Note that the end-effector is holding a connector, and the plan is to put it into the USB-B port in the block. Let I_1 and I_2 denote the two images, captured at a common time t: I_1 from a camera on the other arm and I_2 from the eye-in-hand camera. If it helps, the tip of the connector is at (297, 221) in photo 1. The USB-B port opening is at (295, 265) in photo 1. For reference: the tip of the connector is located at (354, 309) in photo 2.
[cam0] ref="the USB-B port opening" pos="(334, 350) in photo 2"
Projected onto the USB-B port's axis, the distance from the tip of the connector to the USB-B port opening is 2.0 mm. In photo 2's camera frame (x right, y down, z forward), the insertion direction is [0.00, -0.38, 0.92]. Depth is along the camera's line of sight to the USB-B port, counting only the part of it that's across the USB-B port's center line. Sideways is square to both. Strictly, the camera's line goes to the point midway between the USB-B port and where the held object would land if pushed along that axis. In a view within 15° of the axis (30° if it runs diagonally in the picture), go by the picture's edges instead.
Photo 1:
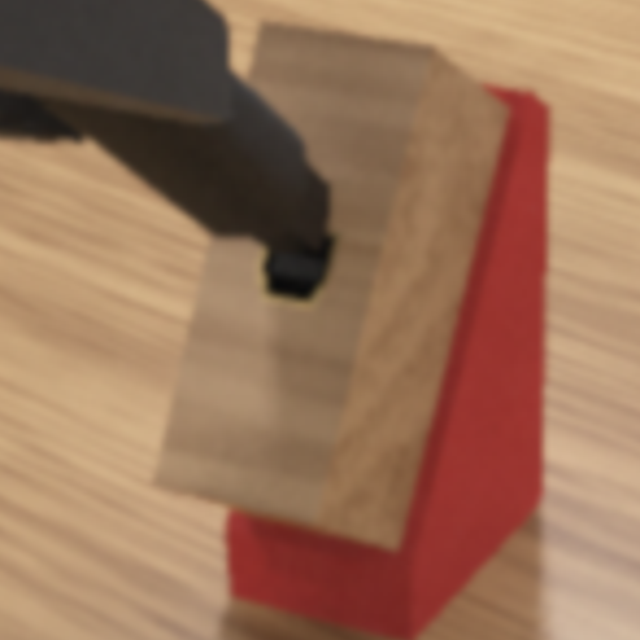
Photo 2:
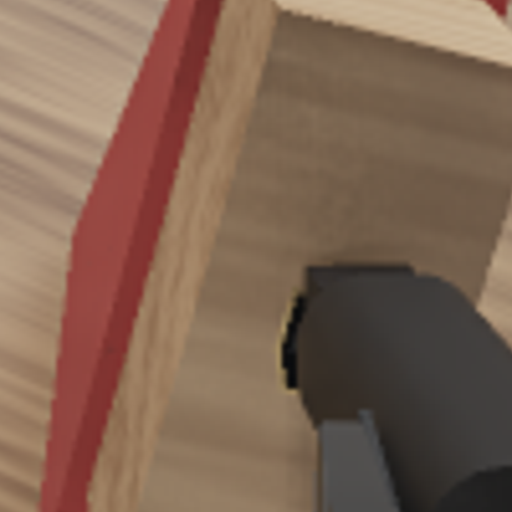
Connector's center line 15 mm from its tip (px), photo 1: (240, 172)
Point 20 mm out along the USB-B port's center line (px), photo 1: (213, 221)
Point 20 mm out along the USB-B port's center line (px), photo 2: (377, 457)
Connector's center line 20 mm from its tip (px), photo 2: (409, 388)
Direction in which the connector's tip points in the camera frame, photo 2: [-0.03, -0.29, 0.96]
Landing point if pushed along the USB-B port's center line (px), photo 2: (350, 300)
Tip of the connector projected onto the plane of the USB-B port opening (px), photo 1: (305, 226)
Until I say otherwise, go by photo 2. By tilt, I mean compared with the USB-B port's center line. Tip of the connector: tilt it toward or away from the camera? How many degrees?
Toward, 5°
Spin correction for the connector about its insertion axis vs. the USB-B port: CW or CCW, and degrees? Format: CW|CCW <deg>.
CW 14
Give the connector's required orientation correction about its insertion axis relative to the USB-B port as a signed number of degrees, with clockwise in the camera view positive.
14°
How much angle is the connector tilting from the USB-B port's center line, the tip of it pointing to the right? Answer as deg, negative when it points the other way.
-4
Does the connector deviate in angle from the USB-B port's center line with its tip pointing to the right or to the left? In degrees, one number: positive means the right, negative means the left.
-4
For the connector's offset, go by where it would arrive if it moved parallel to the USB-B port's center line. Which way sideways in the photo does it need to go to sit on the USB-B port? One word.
left
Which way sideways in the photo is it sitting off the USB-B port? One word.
right
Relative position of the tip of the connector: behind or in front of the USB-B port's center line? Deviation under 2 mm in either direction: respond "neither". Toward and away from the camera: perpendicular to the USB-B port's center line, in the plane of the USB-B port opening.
In front
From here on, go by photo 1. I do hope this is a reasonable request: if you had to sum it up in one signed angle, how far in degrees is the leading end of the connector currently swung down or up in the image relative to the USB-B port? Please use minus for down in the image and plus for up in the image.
-6°
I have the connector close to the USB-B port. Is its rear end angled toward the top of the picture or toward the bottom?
Top
